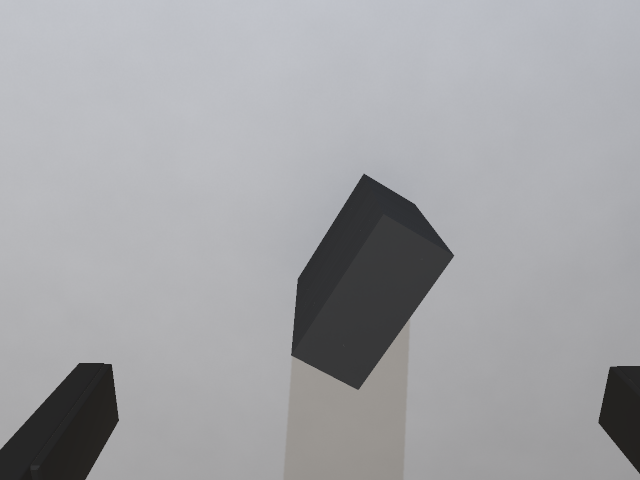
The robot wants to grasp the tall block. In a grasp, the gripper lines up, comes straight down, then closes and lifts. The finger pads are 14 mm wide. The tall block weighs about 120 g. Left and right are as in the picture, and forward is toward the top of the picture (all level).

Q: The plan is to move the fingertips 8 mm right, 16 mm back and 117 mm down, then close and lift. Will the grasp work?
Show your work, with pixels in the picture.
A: Open fingertips: (238, 264) and (471, 266)
Their height above the table: 34 mm
Way in: clear.
The fingers overlap it by 41 mm from their tips.
Width at the pads: 39 mm
Once gripped, the pads press on it about 10° from head-on.
Weight: about 120 g
Center of mass: (361, 269), 1 mm horizontally from the middle of where it's gripped
The pads can hold that.
Answer: Yes.

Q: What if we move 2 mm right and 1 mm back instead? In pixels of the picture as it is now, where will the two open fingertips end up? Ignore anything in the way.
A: (127, 397) and (611, 399)

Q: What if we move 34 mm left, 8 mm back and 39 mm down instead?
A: (51, 334) and (407, 336)
